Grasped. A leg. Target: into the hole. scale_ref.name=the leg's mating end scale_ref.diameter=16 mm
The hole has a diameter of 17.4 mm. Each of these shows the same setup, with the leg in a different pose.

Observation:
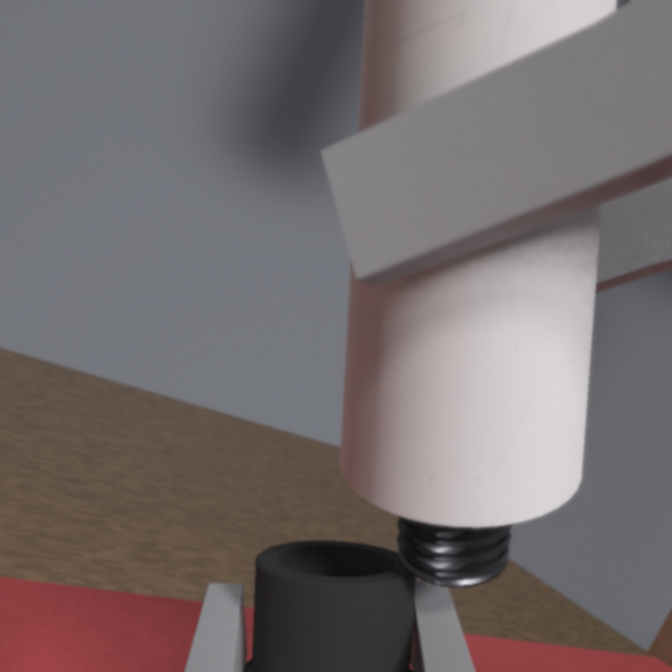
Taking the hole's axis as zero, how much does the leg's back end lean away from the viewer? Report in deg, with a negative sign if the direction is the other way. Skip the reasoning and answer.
-20
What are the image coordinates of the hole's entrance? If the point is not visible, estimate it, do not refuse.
[335, 560]

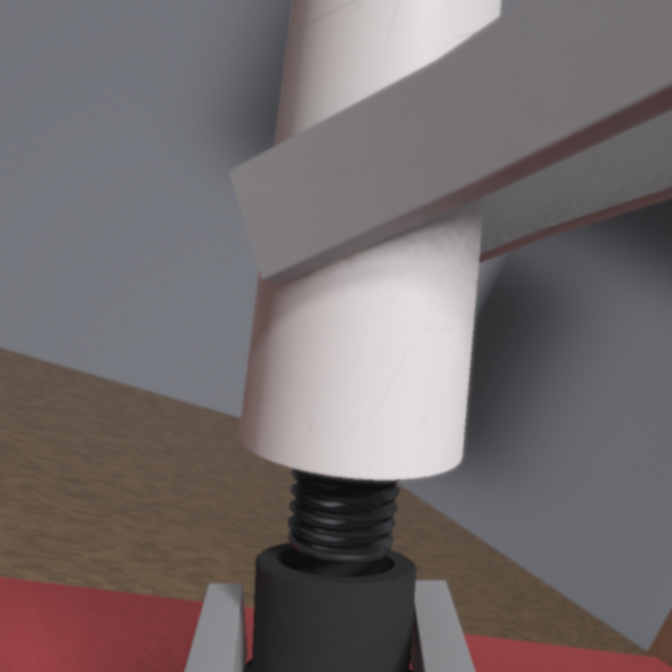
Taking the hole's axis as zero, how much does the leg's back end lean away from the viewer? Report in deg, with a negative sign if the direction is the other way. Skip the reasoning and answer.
-8
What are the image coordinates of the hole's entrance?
[335, 560]

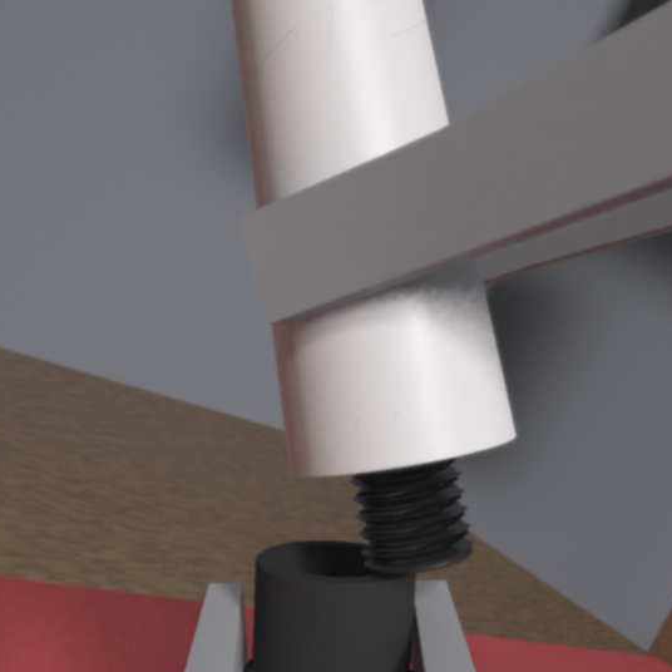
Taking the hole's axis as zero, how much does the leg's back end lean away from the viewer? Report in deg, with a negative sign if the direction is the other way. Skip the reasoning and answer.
3
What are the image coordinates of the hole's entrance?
[335, 560]

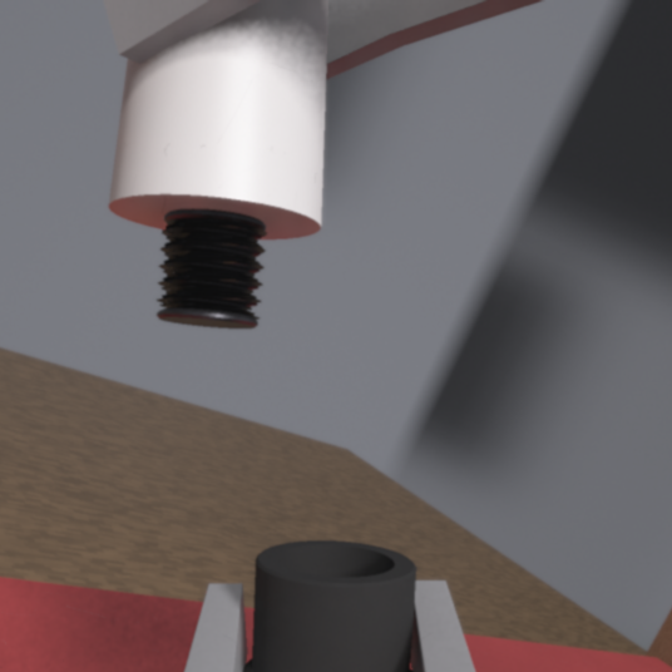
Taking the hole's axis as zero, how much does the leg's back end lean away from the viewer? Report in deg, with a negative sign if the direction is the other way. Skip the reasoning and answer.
7
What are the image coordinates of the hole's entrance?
[335, 560]

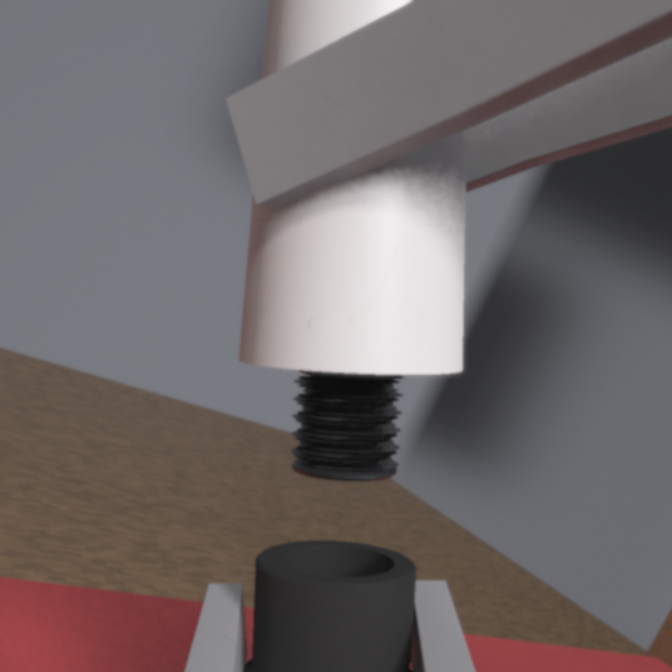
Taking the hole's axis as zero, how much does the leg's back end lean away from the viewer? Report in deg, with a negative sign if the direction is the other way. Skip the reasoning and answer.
0
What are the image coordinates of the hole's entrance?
[335, 560]

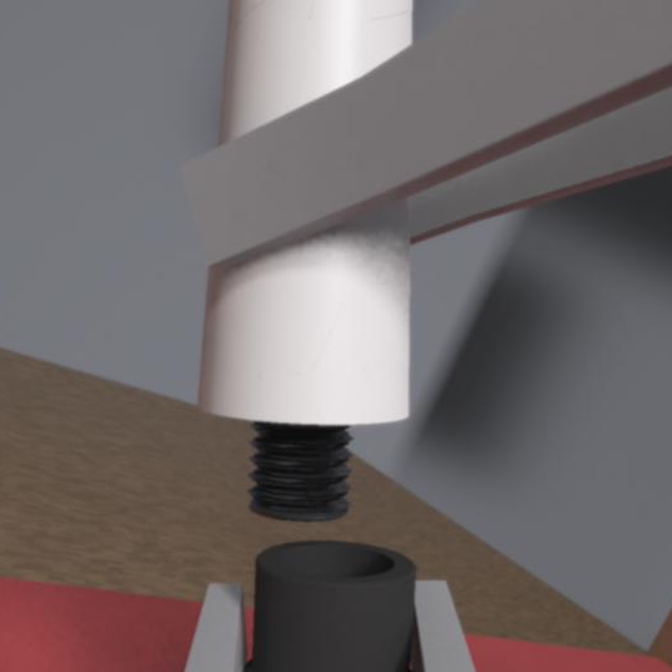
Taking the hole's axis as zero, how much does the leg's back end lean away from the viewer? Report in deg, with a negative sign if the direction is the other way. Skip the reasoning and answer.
0
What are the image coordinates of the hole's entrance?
[335, 560]

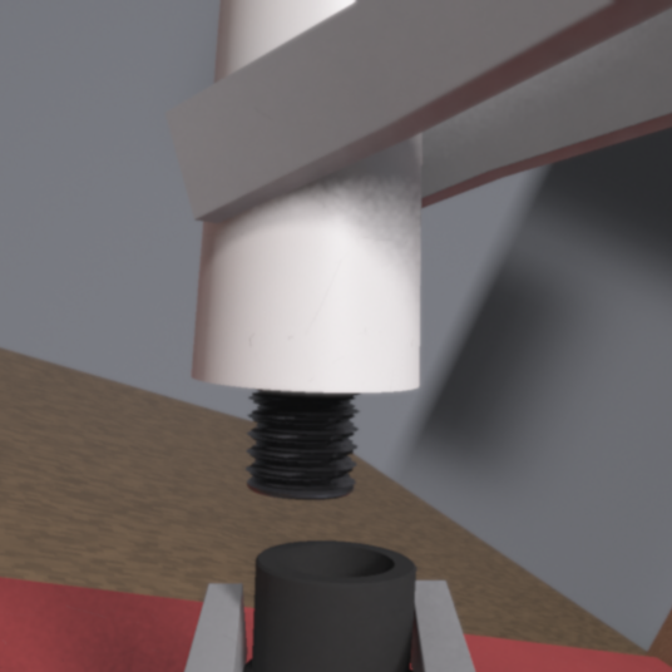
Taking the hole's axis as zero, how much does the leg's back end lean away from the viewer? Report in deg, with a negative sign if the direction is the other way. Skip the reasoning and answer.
0
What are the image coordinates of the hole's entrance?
[335, 560]
